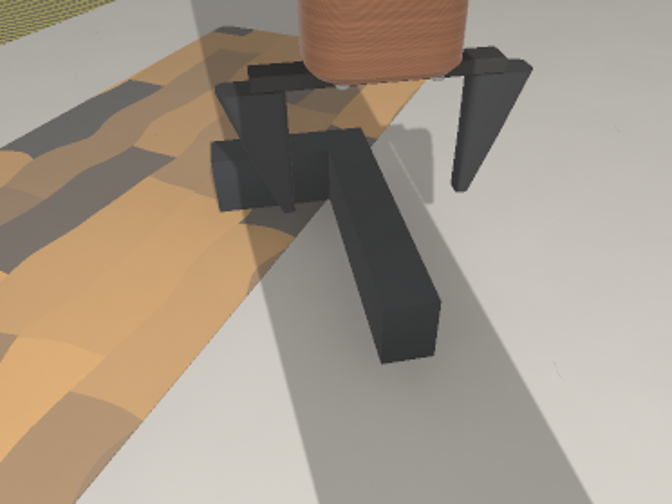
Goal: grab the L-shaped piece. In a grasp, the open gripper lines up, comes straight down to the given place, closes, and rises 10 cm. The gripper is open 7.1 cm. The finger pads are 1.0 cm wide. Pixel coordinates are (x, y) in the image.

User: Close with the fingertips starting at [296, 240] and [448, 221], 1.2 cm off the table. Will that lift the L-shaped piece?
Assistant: Yes.
